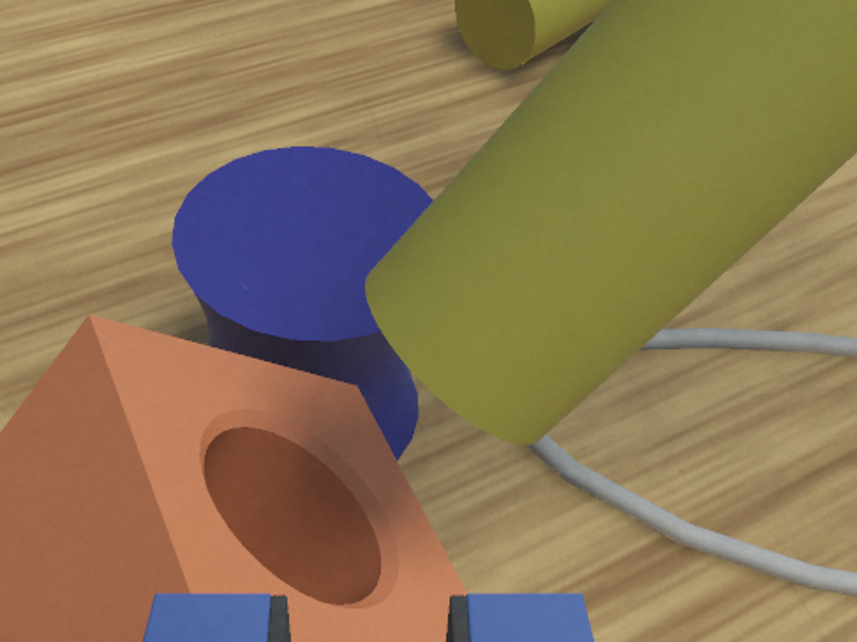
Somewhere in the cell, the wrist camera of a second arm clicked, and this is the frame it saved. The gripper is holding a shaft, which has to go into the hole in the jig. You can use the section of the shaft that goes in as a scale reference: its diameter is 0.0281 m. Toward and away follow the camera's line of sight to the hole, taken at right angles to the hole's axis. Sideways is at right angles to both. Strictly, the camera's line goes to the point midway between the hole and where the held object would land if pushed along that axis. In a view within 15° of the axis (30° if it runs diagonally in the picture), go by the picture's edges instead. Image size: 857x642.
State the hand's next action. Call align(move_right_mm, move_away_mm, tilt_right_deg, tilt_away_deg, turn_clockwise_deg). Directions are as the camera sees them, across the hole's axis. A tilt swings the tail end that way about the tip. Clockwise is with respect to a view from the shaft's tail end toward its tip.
align(-0.3, 0.3, 0, 0, 0)
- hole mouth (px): (304, 503)
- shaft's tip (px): (457, 352)
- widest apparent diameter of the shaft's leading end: 237 px
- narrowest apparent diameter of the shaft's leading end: 83 px
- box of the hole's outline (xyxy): [211, 419, 388, 596]
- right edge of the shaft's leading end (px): (542, 436)
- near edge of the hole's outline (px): (258, 549)
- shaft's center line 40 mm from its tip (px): (718, 90)
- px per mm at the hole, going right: 7.6
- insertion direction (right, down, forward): [-0.63, 0.64, 0.44]
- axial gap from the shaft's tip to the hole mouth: 30 mm
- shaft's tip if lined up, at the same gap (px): (456, 350)
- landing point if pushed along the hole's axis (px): (304, 506)
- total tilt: 0 deg
